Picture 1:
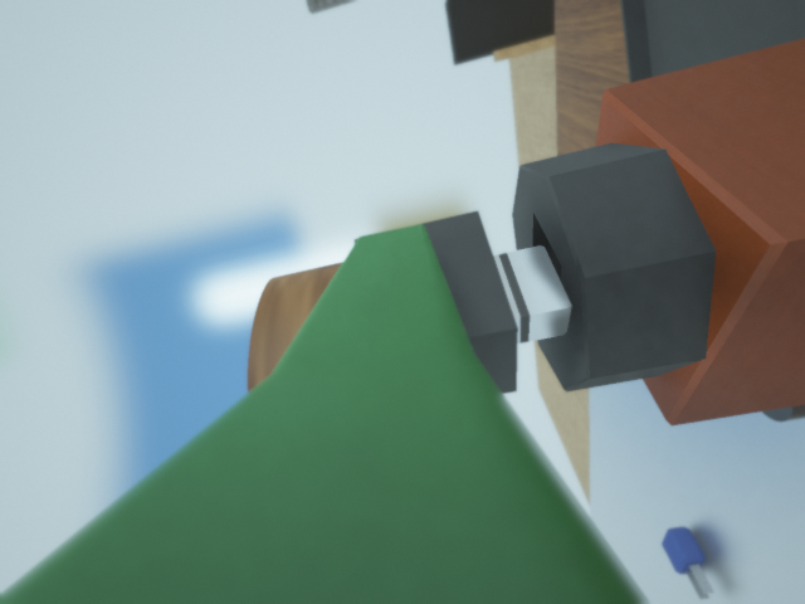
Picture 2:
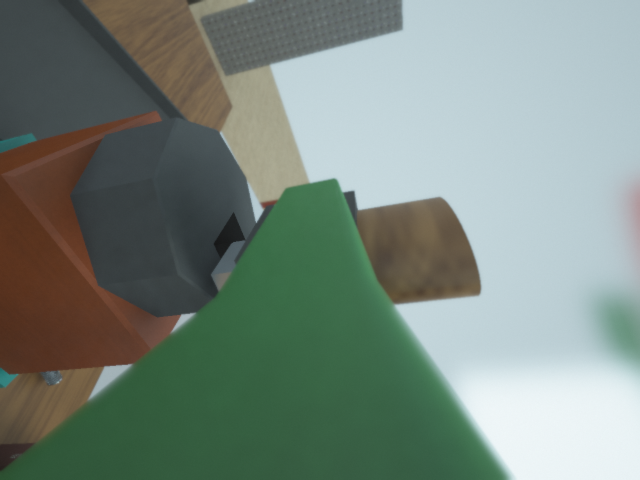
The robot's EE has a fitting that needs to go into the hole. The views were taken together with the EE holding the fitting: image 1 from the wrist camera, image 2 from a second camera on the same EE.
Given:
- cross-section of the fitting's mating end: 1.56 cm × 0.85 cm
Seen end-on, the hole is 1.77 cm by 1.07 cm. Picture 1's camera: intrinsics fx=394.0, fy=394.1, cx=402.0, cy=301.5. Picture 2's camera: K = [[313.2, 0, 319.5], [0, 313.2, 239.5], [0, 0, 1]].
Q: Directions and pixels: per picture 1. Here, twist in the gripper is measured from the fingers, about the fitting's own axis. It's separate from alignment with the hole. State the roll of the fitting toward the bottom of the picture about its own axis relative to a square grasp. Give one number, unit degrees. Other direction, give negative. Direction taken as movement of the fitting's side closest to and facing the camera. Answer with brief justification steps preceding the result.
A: Across its leading end, its midline runs from x=543, y=261 to x=569, y=319
Square in the fingers, that would run from x=543, y=266 to x=569, y=314
So it's rolled about 11° toward the bottom of the picture
Answer: 11
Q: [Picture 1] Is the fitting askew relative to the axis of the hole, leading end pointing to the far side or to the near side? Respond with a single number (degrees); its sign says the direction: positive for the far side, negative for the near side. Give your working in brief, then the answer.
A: If it were straight, the fitting would be seen about 75° from end-on
It's seen about 75° from end-on
Its rear end leans 75 - 75 = 0°
Answer: 0
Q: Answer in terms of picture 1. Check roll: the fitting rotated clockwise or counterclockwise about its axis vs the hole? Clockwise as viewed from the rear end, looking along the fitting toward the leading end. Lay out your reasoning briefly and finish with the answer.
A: Across its leading end, its midline runs from x=543, y=261 to x=569, y=319
Matched to the hole, that would run from x=543, y=262 to x=569, y=317
So it's rolled about 4° clockwise
Answer: clockwise
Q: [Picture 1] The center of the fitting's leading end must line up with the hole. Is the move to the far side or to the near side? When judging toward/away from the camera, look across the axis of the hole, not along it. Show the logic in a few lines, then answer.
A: Picture 1: leading end at x=555, y=288, hole at x=545, y=256
Picture 2: leading end at x=227, y=270, hole at x=231, y=241
Let g be the gap along the axis, d the offset away from picture 1's camera, and s the offset downward in picture 1
s ≈ 6.7 mm
In picture 1 it looks -0.7 mm out along the axis: 0.97 g + 0.25 d - 0.01 s = -0.7
In picture 2 it looks 7.5 mm across the axis (down is positive): -0.97 d - 0.23 s = 7.5
Solving: g = 1.7 mm, d = -9.3 mm
Answer: far side
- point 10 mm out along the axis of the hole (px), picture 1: x=498, y=266
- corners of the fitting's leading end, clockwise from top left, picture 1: x=544, y=246, x=571, y=305, x=566, y=331, x=542, y=274
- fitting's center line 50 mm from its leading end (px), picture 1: x=306, y=339
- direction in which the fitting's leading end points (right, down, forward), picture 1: [0.97, -0.20, -0.11]
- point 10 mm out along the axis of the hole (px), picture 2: x=263, y=236
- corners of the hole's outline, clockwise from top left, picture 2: x=233, y=211, x=245, y=240, x=228, y=274, x=213, y=243
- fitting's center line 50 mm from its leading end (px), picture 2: x=419, y=243
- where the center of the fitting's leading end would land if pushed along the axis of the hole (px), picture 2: x=221, y=271
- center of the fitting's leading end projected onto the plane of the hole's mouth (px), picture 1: x=564, y=286
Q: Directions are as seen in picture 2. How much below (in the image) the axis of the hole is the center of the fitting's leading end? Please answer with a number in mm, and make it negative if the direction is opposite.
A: 7.9
